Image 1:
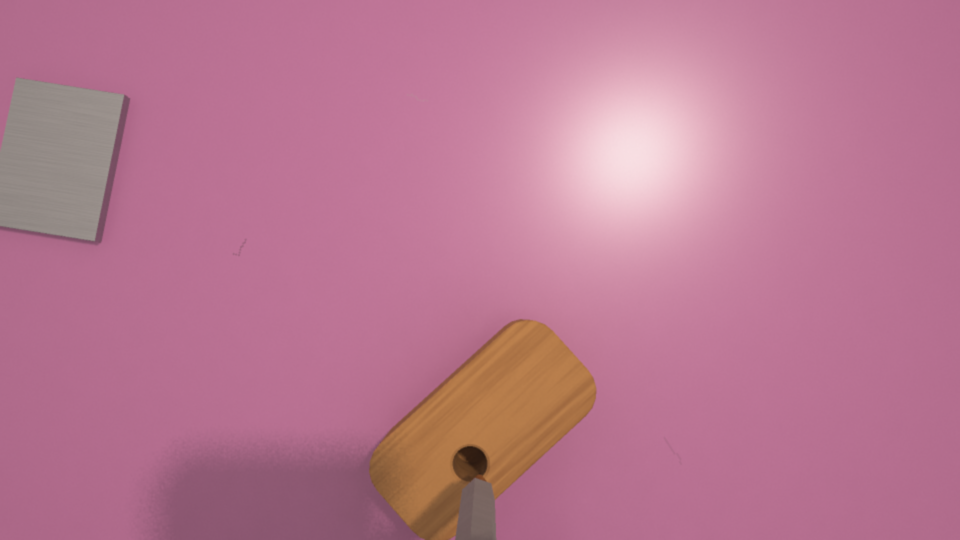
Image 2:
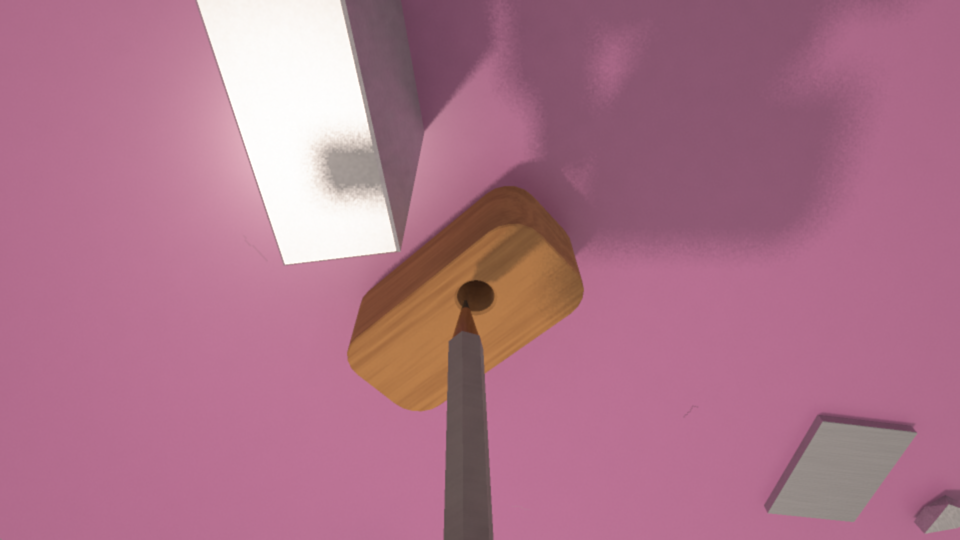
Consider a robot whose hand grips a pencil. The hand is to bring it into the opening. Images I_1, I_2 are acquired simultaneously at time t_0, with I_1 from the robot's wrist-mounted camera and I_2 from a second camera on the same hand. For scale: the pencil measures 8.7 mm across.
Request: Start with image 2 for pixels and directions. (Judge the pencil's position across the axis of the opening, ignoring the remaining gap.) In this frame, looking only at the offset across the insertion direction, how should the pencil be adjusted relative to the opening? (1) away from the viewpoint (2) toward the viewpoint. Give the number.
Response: 1
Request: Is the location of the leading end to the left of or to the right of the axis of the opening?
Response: Left
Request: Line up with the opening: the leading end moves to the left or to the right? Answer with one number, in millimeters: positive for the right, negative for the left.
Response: 2.8
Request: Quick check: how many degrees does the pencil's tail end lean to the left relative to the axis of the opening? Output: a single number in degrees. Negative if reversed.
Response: -1
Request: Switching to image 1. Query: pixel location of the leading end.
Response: (479, 474)
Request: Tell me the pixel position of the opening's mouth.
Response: (470, 464)
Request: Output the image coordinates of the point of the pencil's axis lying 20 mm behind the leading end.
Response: (478, 496)
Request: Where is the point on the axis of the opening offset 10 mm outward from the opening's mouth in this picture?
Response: (469, 473)
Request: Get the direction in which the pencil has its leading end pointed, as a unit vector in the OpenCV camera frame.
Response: [0.01, 0.06, 1.00]
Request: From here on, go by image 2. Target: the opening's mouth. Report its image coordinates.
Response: (475, 297)
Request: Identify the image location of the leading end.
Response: (465, 301)
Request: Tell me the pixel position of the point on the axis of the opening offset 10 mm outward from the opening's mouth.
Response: (476, 318)
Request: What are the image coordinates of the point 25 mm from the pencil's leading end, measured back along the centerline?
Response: (466, 360)
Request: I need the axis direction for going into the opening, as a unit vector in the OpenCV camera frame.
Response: [-0.01, -0.51, 0.86]
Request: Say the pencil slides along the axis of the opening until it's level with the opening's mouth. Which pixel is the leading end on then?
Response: (465, 292)
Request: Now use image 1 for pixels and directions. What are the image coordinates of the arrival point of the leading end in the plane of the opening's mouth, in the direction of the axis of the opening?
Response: (479, 470)
